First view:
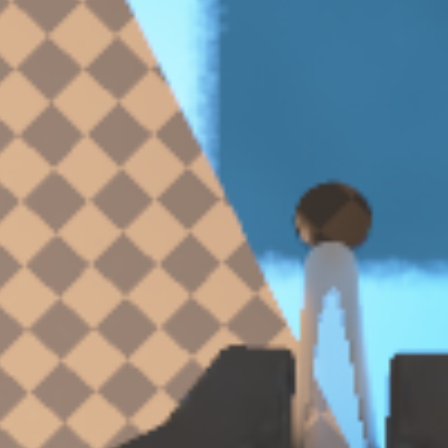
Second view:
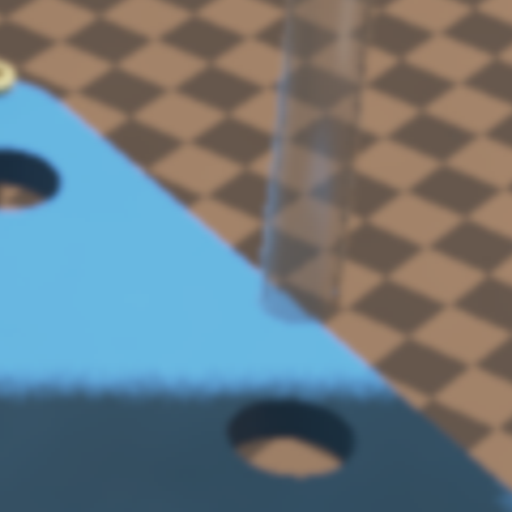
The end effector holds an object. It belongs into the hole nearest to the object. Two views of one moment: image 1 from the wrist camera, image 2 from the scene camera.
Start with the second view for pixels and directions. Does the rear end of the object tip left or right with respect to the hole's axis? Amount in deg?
Left, 2 degrees
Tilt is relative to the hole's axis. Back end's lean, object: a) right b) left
b
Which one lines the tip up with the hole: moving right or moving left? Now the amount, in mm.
Right, 1.3 mm
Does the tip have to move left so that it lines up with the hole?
No
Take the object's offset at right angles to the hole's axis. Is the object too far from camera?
Yes
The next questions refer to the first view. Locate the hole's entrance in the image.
(333, 220)
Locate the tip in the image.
(330, 266)
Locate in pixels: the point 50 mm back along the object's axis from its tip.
(332, 355)
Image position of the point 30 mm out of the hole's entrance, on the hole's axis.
(330, 250)
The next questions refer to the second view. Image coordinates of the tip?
(298, 302)
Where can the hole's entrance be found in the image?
(291, 436)
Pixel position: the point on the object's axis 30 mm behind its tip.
(324, 65)
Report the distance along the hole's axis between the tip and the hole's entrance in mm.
14.1 mm
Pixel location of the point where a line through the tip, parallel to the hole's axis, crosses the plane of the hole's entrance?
(284, 405)
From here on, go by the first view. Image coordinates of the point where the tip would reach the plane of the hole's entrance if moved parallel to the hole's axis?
(332, 251)
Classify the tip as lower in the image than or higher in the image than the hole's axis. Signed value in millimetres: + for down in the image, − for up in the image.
5.9
